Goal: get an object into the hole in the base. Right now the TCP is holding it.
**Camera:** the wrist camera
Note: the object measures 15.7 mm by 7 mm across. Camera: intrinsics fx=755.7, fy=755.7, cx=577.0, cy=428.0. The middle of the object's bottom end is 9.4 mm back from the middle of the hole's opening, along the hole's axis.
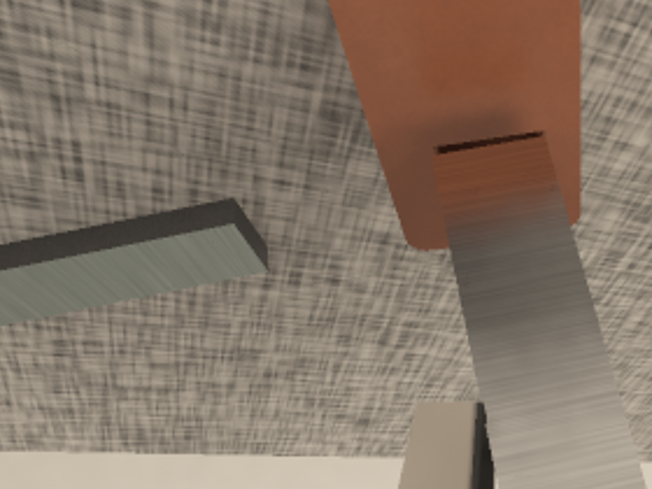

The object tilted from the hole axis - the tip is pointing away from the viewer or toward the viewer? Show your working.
If it were straight, the object would be seen about 45° from end-on
It's seen about 46° from end-on
Its rear end leans 46 - 45 = 1° away from the viewer, so its tip points toward the viewer
Final answer: Toward
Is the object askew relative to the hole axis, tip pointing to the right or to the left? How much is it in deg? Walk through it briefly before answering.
Tip at (490, 164)
30 mm back along its center line: (535, 345)
If it were straight, that would be at (525, 344)
The difference has a component of 9.6 px to the right
At about 8.12 px/mm, that's 9.6 / 8.12 = 1.2 mm
Its rear end leans asin(1.2 / 30) = 2° that way, so its tip points to the left
Final answer: 2° left
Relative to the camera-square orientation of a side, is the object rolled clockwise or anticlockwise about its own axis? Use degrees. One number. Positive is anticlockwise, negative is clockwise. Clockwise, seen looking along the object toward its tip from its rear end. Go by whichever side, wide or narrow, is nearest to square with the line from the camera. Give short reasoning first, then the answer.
Across its tip, its midline runs from (435, 174) to (545, 155)
Square to the camera, that would run from (436, 177) to (545, 151)
So it's rolled about 4° clockwise
Final answer: -4
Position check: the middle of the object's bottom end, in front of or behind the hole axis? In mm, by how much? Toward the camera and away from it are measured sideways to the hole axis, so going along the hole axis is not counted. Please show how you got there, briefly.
Tip at (490, 164), hole at (492, 159)
Gap along the axis ≈ 9.4 mm
Pushed straight in, it lands at (481, 117)
Its miss has a component of 43.4 px toward the viewer
Scale that way ≈ 5.26 px/mm
Offset = 43.4 / 5.26 = 8.3 mm
Final answer: 8.3 mm in front
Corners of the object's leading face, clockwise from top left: (430, 155), (544, 136), (546, 172), (439, 191)
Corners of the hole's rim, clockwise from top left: (437, 148), (542, 133), (544, 169), (445, 184)
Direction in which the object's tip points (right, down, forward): [-0.23, -0.89, 0.40]
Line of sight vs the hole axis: 44°
